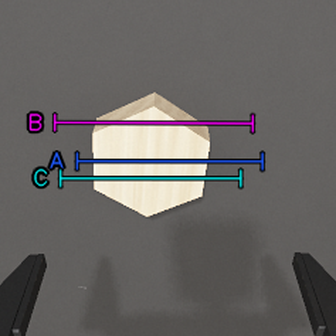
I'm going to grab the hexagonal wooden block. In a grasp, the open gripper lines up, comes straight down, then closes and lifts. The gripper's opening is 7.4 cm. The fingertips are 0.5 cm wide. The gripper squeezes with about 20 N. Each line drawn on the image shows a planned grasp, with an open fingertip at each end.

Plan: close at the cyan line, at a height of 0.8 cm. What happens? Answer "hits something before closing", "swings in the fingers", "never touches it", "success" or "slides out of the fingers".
success
